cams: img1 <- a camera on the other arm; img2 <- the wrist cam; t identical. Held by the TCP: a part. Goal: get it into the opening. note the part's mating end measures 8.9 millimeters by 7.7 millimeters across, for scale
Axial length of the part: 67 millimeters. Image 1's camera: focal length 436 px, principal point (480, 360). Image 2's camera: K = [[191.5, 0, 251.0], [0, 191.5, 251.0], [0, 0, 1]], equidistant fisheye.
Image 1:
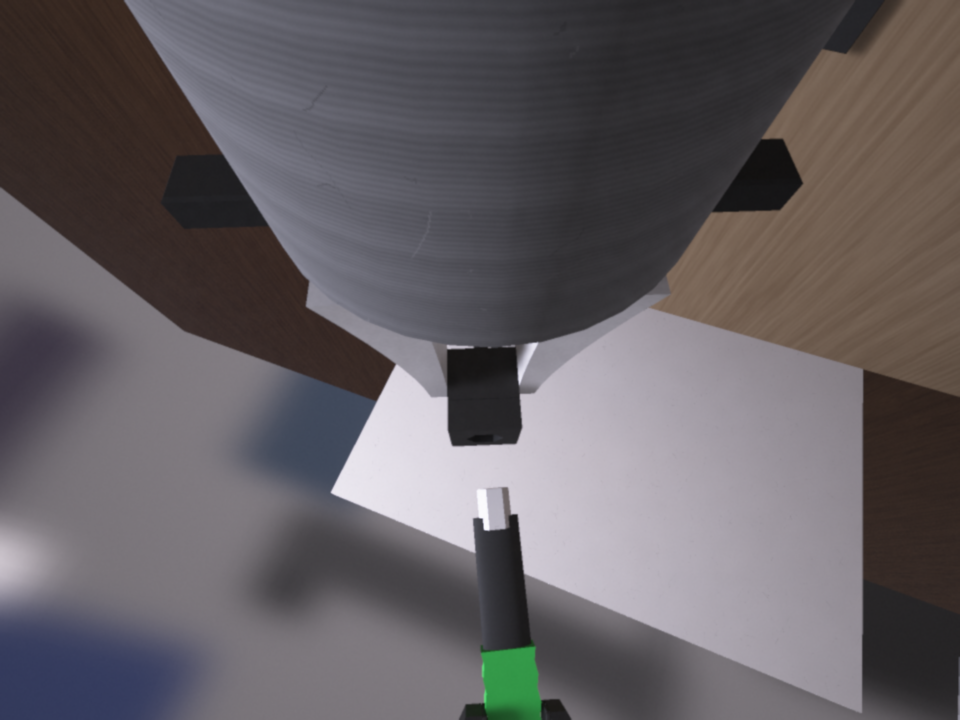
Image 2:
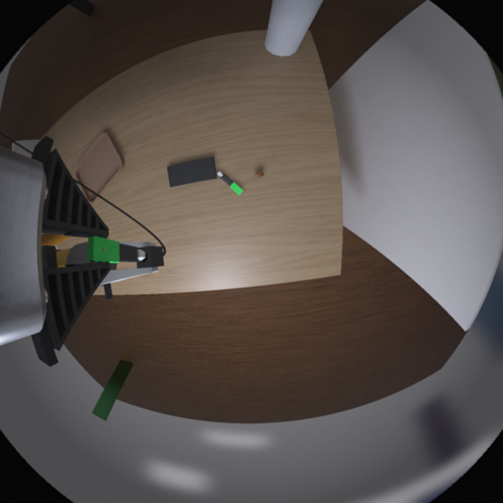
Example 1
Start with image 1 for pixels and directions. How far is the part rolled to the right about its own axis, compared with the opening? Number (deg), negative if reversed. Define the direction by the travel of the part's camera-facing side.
+1

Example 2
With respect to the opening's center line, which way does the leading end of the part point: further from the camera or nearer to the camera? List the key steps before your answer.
If it were straight, the part would be seen about 83° from end-on
It's seen about 92° from end-on
Its tail end leans 92 - 83 = 9° further from the camera, so its leading end points nearer to the camera
Answer: Nearer

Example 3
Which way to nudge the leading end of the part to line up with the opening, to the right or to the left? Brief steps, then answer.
Leading end at (492, 488), opening at (484, 438)
Gap along the axis ≈ 12.7 mm
Pushed straight in, it lands at (490, 443)
Its miss has a component of 5.5 px to the right
Scale that way ≈ 3.49 px/mm
Offset = 5.5 / 3.49 = 1.6 mm
Answer: Left

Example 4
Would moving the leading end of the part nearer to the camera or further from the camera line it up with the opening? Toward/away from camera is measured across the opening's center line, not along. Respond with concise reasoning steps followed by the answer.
Image 1: leading end at (492, 488), opening at (484, 438)
Image 2: leading end at (141, 255), opening at (143, 257)
Let g be the gap along the axis, d the offset away from image 1's camera, and s the offset to the right in image 1
s ≈ 1.6 mm
In image 1 it looks 13.9 mm out along the axis: 0.97 g + 0.23 d = 13.9
In image 2 it looks 1.8 mm out along the axis: 0.57 g - 0.82 d + 0.06 s = 1.8
Solving: g = 12.7 mm, d = 6.8 mm
Answer: Nearer
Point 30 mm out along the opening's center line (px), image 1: (490, 556)
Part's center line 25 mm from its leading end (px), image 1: (501, 585)
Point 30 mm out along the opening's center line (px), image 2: (122, 258)
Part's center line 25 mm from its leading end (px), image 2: (126, 253)
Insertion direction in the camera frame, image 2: [0.04, 0.00, 1.00]
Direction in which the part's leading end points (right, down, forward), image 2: [-0.11, 0.07, 0.99]
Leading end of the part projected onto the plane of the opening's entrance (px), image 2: (148, 254)

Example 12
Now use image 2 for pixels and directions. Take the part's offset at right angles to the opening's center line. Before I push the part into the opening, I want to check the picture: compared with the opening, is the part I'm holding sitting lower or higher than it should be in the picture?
higher

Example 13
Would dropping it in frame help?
Yes
